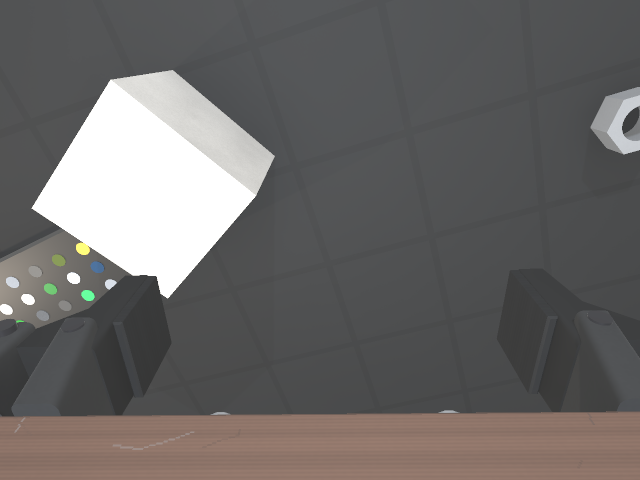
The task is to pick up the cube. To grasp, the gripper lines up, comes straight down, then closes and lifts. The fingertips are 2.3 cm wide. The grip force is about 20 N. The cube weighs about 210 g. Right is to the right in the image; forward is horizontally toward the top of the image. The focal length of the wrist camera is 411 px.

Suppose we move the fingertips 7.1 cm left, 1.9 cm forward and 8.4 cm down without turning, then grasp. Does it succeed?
Yes
